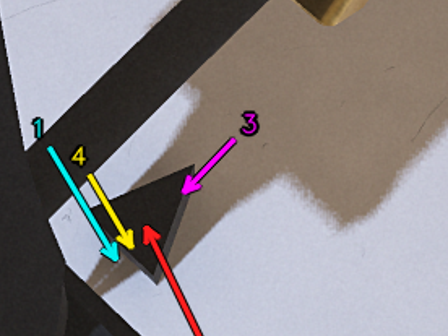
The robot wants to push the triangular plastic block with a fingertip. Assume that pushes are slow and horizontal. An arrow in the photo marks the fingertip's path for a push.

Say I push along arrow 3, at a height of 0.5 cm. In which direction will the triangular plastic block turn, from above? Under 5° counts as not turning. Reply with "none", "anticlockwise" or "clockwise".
none
